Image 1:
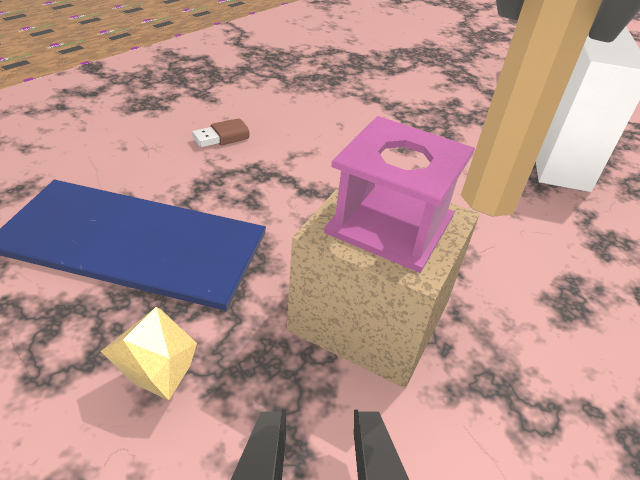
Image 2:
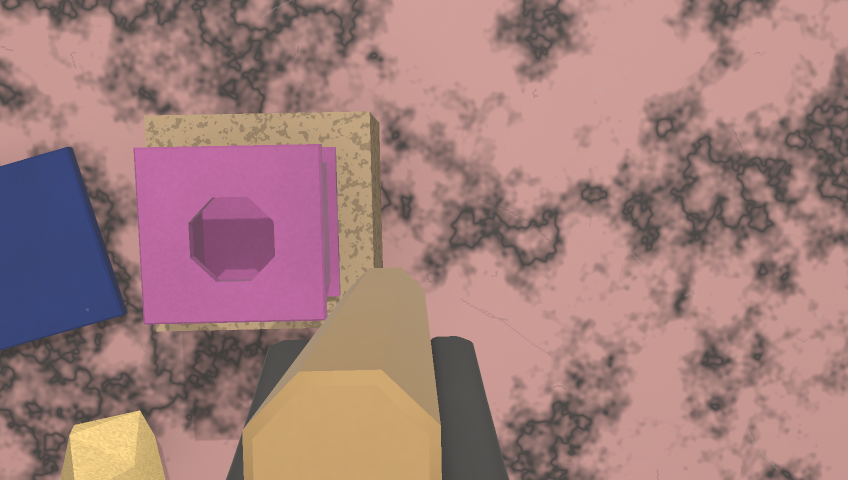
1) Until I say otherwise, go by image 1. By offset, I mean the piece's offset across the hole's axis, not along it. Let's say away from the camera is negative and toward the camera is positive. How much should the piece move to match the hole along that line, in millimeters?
-18.1 mm
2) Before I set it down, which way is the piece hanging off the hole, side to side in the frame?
Right
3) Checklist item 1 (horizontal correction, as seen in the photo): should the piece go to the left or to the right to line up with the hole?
Left
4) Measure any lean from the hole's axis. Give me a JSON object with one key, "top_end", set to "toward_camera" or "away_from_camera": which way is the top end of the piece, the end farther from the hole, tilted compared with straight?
{"top_end": "away_from_camera"}
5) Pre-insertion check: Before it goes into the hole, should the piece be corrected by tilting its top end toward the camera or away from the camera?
Its top end should be tilted 3° toward the camera.
